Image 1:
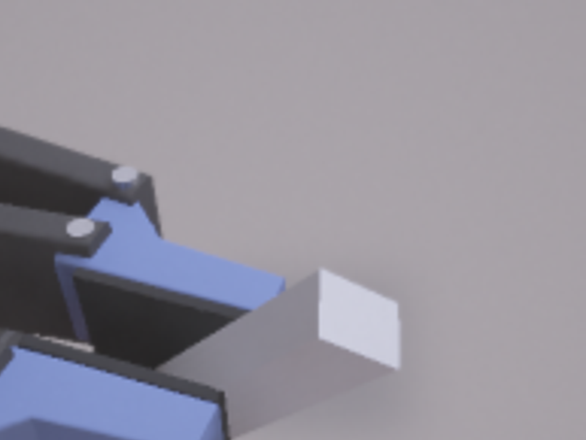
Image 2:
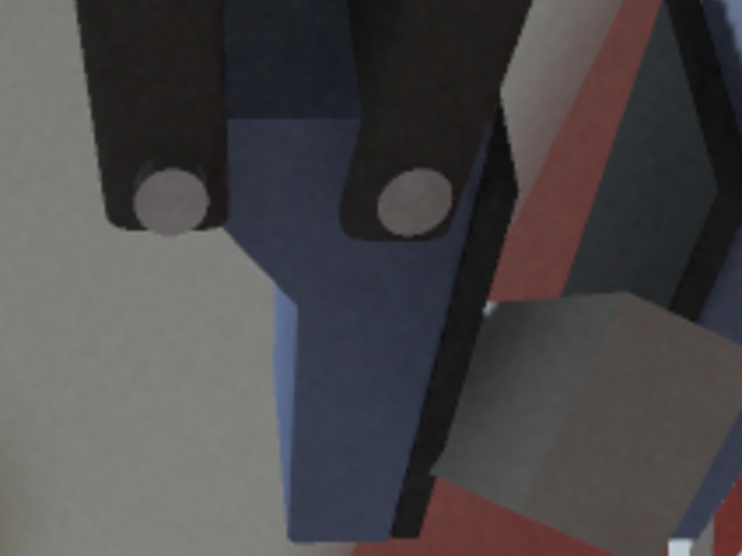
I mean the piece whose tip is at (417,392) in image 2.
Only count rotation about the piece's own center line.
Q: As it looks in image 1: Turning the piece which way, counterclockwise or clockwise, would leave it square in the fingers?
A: clockwise
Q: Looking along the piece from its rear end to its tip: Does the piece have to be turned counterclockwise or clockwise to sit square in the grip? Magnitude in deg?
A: counterclockwise, 22°
